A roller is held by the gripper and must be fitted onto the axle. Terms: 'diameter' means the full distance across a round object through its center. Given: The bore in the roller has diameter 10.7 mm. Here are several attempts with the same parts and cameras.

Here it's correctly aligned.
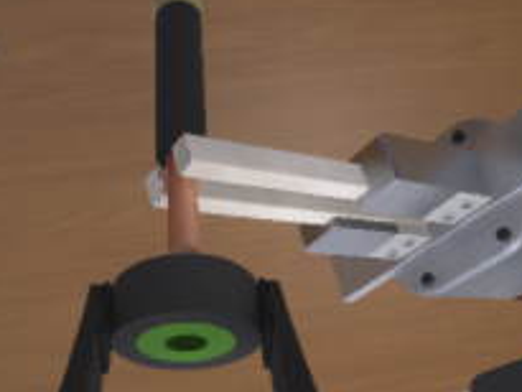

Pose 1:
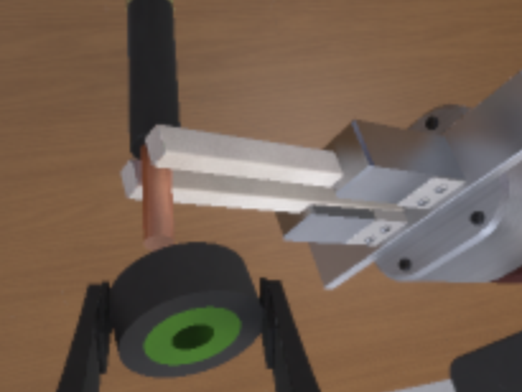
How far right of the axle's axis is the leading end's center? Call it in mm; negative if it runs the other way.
+4.2
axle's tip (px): (159, 243)

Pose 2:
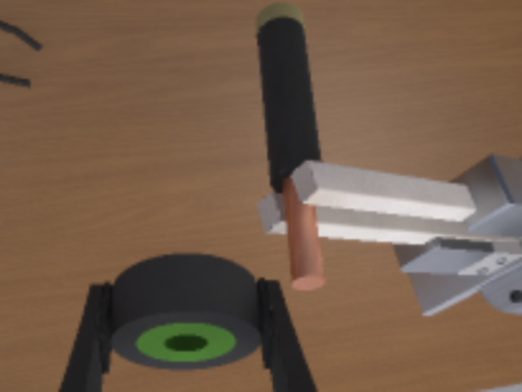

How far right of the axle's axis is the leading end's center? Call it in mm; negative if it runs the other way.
-31.3
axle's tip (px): (308, 283)

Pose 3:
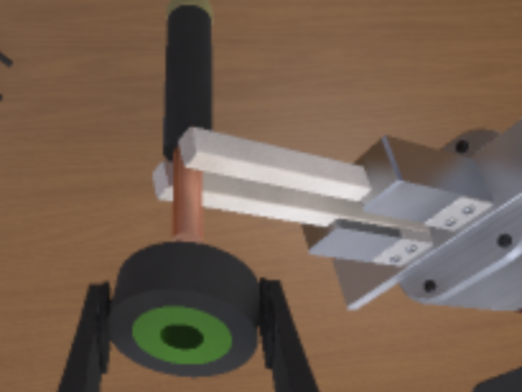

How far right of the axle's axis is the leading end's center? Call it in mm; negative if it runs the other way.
+0.6
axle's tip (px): (187, 241)

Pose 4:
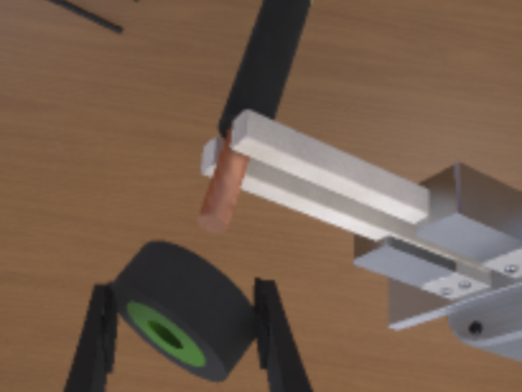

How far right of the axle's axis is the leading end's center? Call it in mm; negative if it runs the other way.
+2.7
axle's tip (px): (212, 223)

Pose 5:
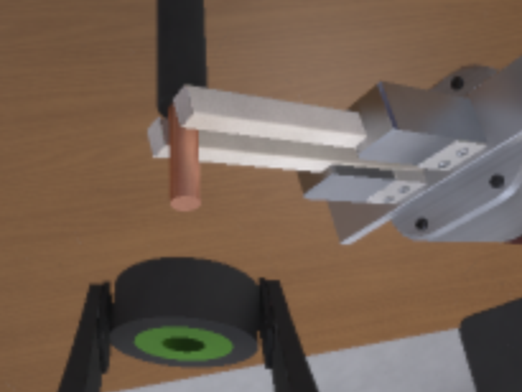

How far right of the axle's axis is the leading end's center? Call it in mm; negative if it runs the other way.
0.0
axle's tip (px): (185, 203)

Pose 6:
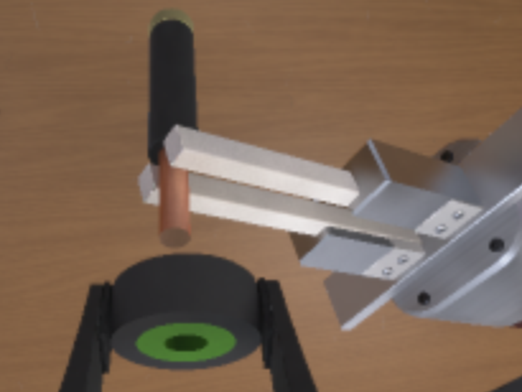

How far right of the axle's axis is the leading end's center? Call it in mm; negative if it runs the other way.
+2.2
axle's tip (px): (174, 238)

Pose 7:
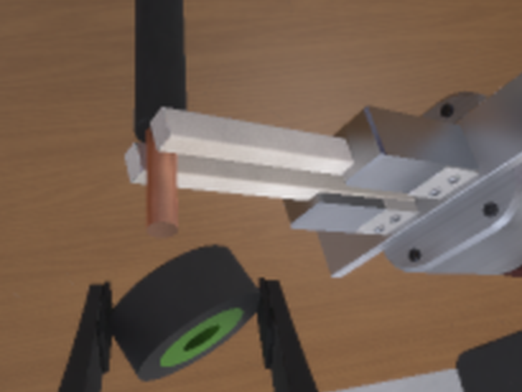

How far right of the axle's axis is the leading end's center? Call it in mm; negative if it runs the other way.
+1.6
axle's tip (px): (162, 230)
